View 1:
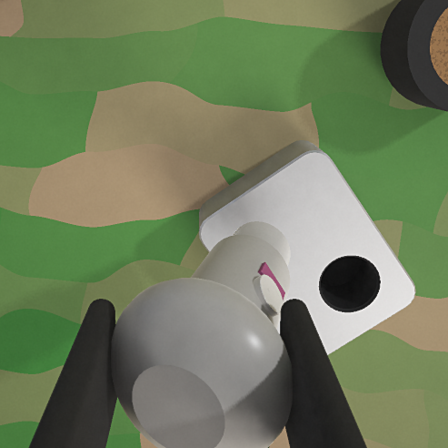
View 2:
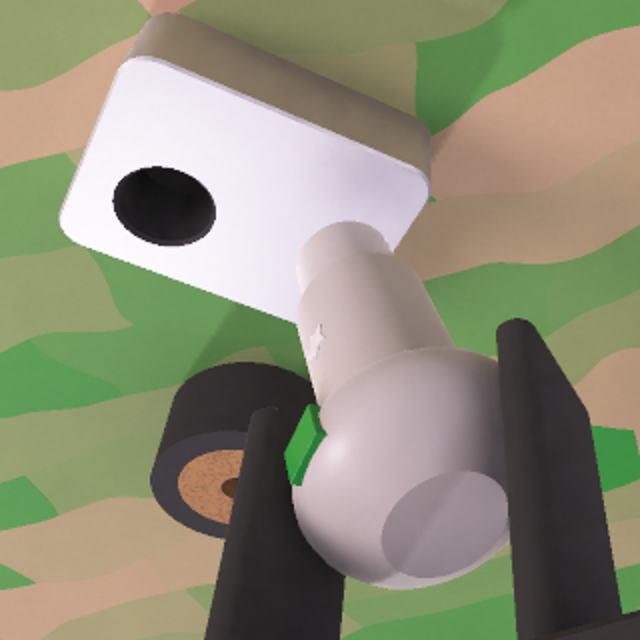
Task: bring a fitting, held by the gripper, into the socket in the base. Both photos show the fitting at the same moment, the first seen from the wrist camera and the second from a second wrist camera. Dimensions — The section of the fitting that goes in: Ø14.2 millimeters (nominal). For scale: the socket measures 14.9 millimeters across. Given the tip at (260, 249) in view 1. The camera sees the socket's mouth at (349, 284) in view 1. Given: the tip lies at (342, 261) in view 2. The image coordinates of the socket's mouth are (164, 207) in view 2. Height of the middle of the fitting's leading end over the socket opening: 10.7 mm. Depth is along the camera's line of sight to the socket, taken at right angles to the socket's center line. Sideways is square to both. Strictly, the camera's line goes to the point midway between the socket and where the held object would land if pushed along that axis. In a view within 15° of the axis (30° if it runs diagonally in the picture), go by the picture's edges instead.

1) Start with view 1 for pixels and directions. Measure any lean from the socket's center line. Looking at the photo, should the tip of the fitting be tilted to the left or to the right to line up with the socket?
To the left.
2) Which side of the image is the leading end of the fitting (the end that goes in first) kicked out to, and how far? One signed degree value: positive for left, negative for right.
-18°
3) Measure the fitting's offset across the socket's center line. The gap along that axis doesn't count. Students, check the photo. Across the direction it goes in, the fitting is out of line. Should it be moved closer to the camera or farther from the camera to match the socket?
Farther
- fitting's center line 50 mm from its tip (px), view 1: (181, 401)
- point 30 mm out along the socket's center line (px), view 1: (398, 357)
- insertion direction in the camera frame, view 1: [0.00, -0.18, 0.98]
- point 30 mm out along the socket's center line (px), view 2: (106, 353)
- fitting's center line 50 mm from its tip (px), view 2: (441, 513)
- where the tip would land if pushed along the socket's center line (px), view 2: (348, 215)
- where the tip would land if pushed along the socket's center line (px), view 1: (254, 231)
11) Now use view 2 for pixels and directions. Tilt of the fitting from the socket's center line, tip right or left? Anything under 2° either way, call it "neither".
left
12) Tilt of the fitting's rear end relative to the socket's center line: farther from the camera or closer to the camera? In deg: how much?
closer, 15°
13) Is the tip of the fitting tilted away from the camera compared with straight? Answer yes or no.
yes
